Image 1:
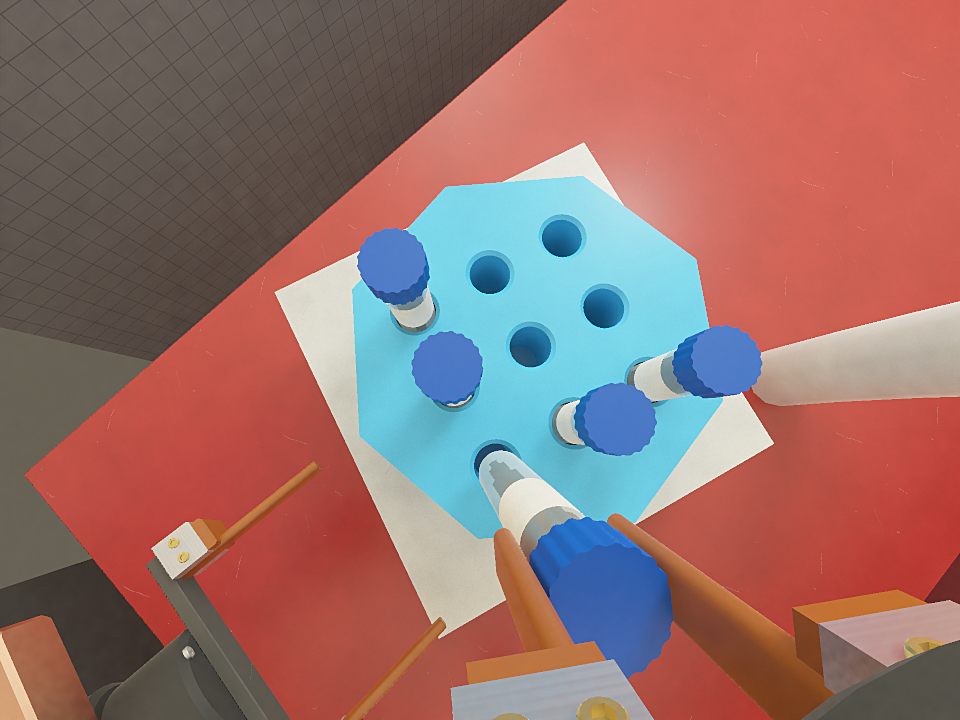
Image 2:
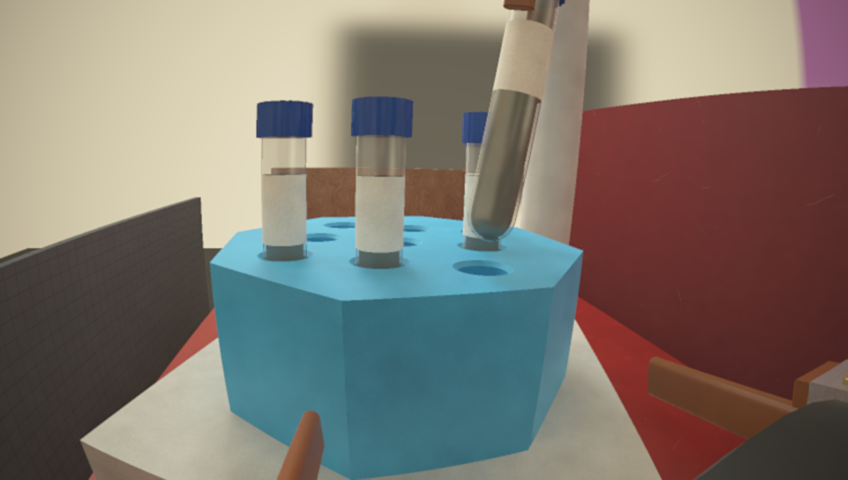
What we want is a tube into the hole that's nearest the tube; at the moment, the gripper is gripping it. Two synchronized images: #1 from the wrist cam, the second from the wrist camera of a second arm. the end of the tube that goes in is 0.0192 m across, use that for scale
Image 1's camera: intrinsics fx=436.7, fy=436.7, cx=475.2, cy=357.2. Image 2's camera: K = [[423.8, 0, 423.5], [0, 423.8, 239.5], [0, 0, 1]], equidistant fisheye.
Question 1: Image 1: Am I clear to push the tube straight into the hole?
Not yet. Tilt the tube's tail end 6.3° left and 7.7° up in the image, pivoting on its tip. Then push it straight in.
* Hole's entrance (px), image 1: [496, 466]
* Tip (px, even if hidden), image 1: [497, 469]
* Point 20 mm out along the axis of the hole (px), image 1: [498, 469]
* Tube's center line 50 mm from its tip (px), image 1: [524, 502]
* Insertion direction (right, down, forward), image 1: [-0.01, 0.17, 0.99]
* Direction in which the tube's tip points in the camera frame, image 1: [-0.12, 0.04, 0.99]
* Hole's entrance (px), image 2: [483, 267]
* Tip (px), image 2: [486, 240]
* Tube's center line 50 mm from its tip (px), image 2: [513, 114]
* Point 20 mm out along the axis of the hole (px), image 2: [486, 217]
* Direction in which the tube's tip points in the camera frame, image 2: [-0.20, 0.96, 0.17]
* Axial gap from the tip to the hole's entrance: 11.0 mm
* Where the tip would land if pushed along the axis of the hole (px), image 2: [484, 267]
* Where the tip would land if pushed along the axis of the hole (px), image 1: [496, 467]
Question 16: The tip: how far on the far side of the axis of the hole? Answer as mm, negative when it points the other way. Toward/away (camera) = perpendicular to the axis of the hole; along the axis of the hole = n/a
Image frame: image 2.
-0.2
